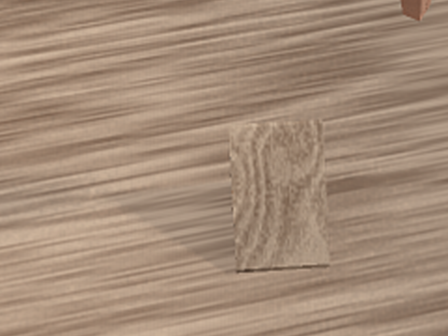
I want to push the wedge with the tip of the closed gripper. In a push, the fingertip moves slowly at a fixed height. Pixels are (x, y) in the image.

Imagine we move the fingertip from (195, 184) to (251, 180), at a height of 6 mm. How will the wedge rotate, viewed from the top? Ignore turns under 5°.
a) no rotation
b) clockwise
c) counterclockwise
b

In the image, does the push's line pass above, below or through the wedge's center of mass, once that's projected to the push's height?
Above it

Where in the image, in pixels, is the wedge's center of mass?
(278, 191)

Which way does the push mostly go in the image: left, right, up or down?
right
